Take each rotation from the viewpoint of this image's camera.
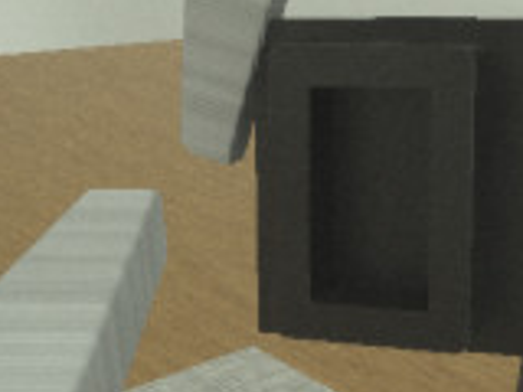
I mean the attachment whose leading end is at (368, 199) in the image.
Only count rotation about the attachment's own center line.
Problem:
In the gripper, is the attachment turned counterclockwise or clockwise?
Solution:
counterclockwise
